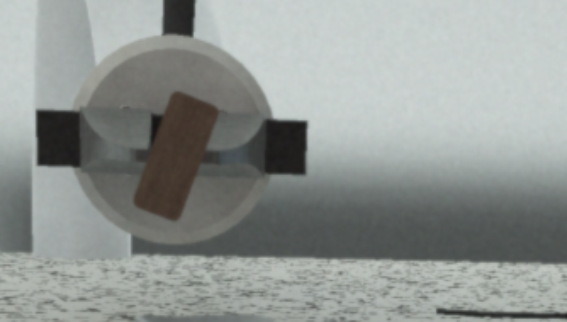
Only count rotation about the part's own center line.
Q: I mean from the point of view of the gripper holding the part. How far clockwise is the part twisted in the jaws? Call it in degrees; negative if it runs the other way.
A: -19
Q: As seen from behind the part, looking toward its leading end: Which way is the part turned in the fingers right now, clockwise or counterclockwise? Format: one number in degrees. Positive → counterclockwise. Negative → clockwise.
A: 19
